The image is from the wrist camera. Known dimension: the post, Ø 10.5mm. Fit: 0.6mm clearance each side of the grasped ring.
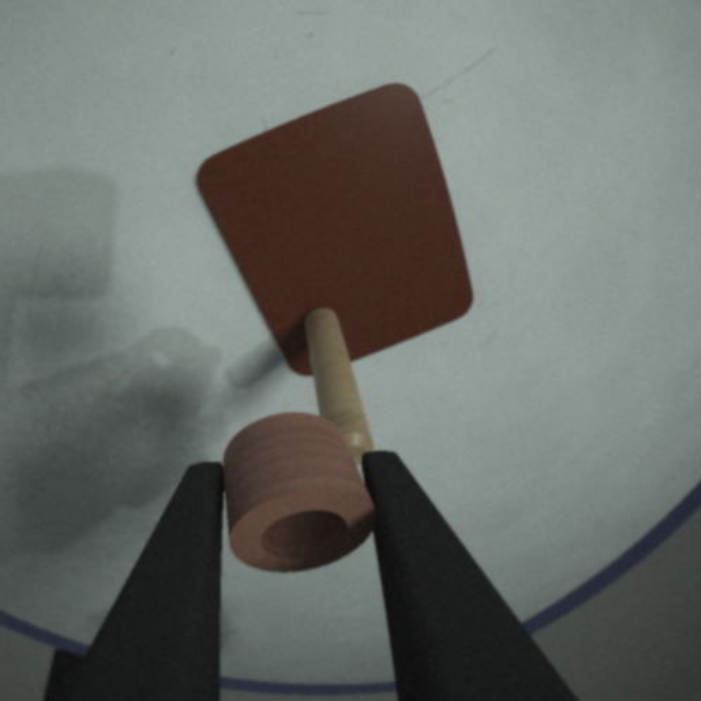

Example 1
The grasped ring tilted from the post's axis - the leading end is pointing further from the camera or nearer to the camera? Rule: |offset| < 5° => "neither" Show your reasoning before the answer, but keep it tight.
If it were straight, the grasped ring would be seen about 49° from end-on
It's seen about 46° from end-on
Its tail end leans 49 - 46 = 3° nearer to the camera, so its leading end points further from the camera
So: neither
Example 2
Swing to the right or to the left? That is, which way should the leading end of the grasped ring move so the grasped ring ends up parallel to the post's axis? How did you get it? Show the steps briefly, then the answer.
Leading end at (285, 459)
10 mm back along its center line: (296, 505)
If it were straight, that would be at (287, 508)
The difference has a component of 9.5 px to the right
At about 6.96 px/mm, that's 9.5 / 6.96 = 1.4 mm
Its tail end leans asin(1.4 / 10) = 8° that way, so its leading end points to the left
So: right
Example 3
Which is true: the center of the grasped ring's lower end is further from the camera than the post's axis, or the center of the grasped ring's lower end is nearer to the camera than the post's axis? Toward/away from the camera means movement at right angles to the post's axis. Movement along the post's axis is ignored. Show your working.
Leading end at (285, 459), post at (350, 456)
Gap along the axis ≈ 11.8 mm
Pushed straight on, it lands at (283, 411)
Its miss has a component of 54.8 px nearer to the camera
Scale that way ≈ 3.5 px/mm
Offset = 54.8 / 3.5 = 15.7 mm
So: nearer
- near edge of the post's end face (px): (350, 445)
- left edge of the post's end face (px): (334, 459)
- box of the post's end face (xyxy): [334, 445, 367, 467]
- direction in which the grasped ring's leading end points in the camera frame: [-0.16, -0.36, 0.92]
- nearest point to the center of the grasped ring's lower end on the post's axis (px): (360, 501)
